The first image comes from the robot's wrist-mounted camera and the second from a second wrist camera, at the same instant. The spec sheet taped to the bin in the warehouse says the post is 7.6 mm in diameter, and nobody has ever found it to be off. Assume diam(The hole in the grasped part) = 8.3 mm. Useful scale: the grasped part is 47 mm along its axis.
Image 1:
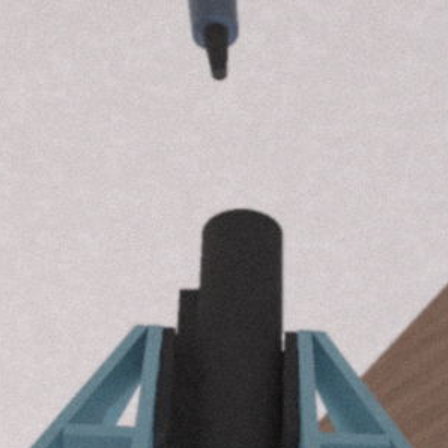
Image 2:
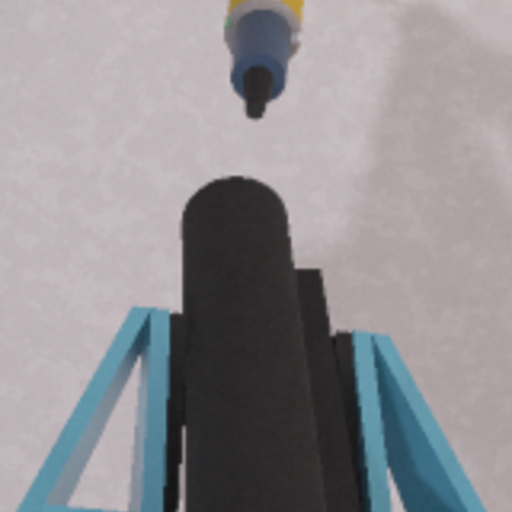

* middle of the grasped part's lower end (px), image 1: (242, 233)
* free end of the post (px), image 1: (219, 74)
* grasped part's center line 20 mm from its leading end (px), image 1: (238, 363)
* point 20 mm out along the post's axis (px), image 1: (230, 183)
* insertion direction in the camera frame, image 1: [-0.07, -0.85, 0.53]
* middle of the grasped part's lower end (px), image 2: (234, 220)
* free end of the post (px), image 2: (255, 111)
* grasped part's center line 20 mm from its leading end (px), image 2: (243, 349)
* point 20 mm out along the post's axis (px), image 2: (245, 201)
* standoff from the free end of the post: 26.9 mm
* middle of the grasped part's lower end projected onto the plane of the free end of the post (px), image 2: (248, 95)
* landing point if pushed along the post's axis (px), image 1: (227, 84)
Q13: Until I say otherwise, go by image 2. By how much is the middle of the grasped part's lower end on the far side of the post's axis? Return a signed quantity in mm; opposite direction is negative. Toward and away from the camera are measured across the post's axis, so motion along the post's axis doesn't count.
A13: -2.0
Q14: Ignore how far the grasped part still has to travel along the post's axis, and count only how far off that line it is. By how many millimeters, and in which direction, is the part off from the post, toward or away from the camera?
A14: 2.0 mm toward the camera
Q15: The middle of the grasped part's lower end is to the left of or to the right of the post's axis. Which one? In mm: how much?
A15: 0.9 mm left
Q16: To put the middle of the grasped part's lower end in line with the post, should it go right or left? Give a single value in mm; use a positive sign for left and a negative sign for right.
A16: -0.9
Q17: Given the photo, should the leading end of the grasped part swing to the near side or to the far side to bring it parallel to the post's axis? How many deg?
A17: 1 degree to the far side
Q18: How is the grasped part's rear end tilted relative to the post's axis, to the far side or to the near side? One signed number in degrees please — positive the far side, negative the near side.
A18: 1
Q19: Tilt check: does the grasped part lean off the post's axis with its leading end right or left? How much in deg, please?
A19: 6 degrees left
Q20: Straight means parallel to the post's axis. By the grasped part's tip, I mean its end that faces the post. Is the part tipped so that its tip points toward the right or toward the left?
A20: Its tip points toward the left.
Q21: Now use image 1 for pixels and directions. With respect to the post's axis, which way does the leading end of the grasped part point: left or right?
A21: right
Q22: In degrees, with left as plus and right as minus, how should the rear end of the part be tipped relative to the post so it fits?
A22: -6°
